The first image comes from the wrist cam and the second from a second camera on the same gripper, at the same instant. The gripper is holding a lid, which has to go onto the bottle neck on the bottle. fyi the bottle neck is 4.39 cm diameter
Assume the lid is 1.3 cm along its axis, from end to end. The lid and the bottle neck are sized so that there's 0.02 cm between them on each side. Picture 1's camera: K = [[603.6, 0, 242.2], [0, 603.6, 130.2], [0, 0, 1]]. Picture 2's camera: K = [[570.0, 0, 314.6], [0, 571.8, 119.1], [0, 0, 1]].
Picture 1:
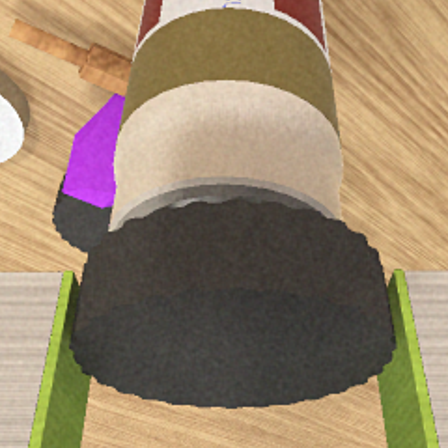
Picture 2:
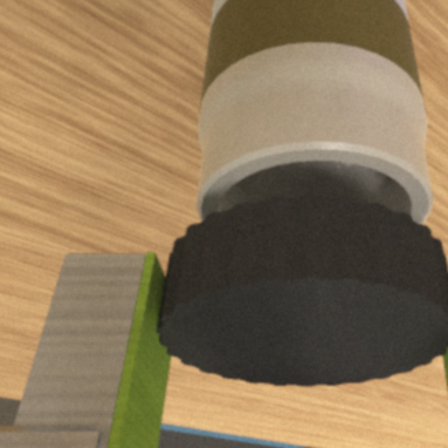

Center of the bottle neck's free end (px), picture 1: (226, 253)
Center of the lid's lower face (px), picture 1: (233, 282)
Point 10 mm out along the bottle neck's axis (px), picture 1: (224, 303)
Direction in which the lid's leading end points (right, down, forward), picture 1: [-0.01, -0.76, 0.65]
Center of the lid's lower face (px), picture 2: (307, 269)
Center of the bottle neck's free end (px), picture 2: (315, 215)
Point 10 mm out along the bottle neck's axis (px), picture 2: (316, 266)
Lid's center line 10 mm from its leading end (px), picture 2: (308, 323)
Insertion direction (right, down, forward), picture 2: [-0.03, -0.78, 0.63]
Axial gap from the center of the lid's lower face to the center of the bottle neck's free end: 8.5 mm
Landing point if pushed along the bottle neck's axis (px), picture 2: (307, 228)
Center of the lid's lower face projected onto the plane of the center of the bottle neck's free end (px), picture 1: (234, 239)
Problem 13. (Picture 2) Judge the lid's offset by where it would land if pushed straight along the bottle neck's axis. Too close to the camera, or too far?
Too far.
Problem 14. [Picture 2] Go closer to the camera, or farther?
Closer.
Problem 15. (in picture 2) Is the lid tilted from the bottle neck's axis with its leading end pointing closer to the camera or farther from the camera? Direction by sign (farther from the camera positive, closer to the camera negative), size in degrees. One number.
2
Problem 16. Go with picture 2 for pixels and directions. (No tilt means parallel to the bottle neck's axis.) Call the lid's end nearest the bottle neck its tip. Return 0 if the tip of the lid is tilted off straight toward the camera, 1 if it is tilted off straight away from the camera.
1
